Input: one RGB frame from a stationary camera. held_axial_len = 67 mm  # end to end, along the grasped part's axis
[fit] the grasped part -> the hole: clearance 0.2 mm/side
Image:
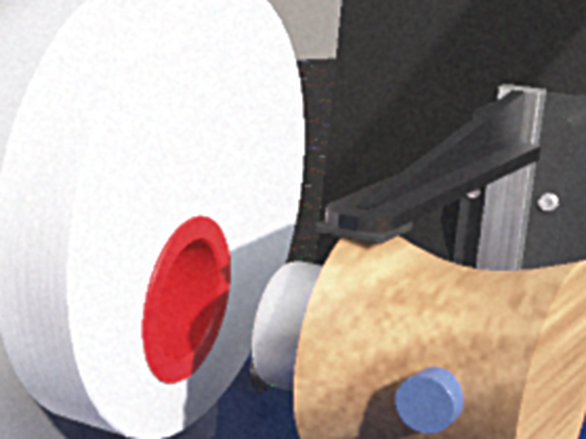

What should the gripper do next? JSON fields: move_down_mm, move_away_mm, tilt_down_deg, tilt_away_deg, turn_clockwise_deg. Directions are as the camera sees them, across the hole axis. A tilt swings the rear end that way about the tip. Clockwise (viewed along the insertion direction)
{"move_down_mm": 0.0, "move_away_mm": -0.1, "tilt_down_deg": 0, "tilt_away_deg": 0, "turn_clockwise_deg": 0}
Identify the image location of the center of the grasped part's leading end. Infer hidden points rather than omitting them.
[280, 322]
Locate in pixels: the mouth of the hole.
[190, 300]
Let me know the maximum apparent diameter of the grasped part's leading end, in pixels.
120 px
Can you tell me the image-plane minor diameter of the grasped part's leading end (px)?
48 px
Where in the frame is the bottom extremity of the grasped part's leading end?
[266, 380]
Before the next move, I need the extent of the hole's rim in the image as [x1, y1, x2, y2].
[158, 240, 220, 360]
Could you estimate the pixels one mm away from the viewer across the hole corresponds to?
1.8
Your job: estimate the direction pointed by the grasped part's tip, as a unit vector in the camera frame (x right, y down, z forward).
[-0.77, -0.19, 0.61]
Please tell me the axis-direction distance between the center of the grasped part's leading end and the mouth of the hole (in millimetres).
25.1 mm
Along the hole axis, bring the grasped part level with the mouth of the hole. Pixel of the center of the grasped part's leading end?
[190, 300]
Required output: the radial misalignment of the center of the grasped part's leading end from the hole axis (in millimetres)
0.1 mm
